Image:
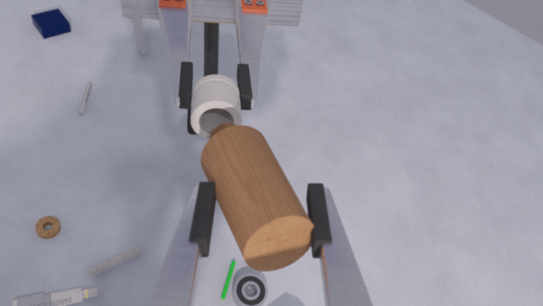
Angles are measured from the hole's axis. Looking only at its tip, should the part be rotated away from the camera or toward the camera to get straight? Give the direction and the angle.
Toward the camera, 7°
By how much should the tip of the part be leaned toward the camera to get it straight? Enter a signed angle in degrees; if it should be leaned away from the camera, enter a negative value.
7°
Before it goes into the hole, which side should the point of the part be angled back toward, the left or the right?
It should be angled back toward the right.
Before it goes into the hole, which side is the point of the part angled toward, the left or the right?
It's angled toward the left.
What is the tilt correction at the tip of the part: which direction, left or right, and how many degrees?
Right, 14°
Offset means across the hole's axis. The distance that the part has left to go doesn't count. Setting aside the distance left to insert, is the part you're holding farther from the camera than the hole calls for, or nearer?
Farther
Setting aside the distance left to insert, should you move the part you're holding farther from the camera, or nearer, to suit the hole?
Nearer
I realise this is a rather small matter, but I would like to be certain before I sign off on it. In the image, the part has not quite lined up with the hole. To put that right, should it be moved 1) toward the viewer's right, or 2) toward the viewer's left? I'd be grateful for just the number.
2
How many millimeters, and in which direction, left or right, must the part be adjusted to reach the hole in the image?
4.0 mm, left
